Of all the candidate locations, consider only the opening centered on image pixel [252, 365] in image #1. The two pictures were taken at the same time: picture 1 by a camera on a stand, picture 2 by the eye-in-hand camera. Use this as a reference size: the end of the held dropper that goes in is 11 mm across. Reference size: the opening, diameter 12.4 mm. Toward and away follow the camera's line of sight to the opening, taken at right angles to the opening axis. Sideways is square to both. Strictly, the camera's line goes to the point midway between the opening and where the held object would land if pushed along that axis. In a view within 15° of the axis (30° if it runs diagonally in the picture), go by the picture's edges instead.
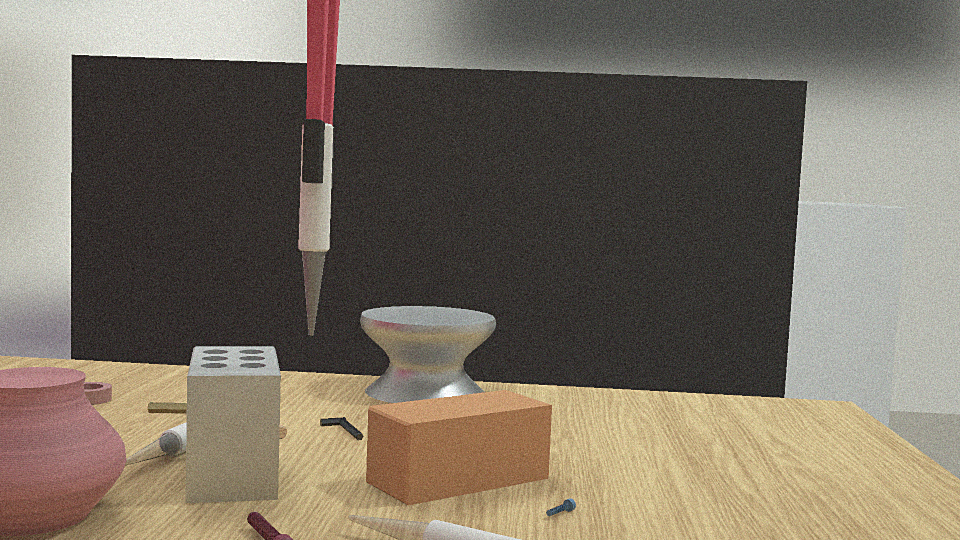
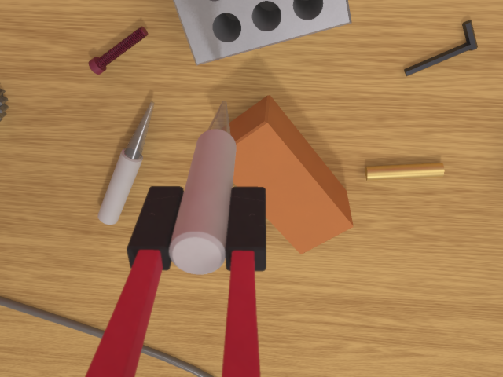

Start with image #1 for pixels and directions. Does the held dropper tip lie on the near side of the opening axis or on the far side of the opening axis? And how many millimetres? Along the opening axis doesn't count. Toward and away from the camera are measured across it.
near side, 6.6 mm
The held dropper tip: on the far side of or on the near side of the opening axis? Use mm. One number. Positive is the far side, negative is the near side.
-6.6
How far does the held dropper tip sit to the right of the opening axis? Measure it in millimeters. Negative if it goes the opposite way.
+26.7
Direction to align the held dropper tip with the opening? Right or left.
left
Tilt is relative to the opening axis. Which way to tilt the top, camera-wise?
Toward the camera.
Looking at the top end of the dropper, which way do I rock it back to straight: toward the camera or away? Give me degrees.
Toward the camera, 3°
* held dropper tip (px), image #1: (311, 335)
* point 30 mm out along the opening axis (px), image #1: (253, 302)
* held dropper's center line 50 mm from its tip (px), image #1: (314, 228)
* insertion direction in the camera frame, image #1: [-0.04, 0.99, 0.10]
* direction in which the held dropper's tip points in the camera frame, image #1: [-0.04, 1.00, 0.05]
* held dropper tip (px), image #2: (224, 102)
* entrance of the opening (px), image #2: (226, 27)
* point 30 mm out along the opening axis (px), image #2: (217, 48)
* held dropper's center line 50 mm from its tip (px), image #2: (214, 160)
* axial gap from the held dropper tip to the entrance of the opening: 15.9 mm
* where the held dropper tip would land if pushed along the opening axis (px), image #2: (228, 89)
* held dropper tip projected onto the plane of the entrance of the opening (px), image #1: (310, 368)
